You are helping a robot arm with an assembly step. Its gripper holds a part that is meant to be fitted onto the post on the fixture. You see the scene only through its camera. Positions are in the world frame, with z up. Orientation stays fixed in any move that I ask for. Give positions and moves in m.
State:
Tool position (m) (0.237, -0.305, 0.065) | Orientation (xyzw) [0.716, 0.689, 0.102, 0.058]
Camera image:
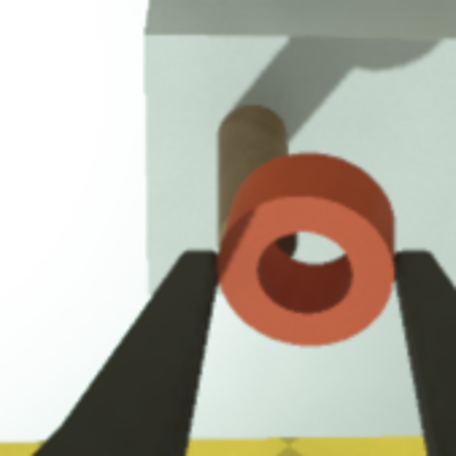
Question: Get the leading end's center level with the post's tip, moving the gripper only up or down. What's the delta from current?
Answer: (0.000, 0.000, -0.003)
